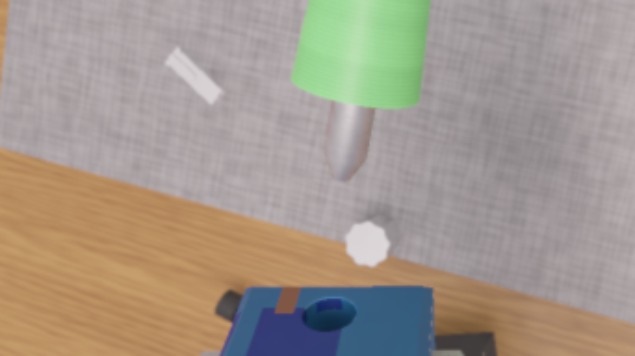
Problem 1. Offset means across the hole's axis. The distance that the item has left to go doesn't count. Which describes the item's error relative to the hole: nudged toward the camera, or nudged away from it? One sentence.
It's nudged away from the camera.

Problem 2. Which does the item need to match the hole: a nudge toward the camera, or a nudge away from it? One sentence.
It needs a nudge toward the camera.

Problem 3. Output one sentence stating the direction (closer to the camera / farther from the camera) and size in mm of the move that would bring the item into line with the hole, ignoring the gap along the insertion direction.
Move it 17 mm closer to the camera.

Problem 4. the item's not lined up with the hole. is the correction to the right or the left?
to the left

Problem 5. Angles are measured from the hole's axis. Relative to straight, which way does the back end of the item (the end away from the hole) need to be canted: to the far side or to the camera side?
Camera side

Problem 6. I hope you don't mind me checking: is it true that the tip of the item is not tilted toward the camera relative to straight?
No

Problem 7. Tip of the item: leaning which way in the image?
Left

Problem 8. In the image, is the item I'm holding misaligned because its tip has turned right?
No

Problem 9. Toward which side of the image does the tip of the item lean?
Left
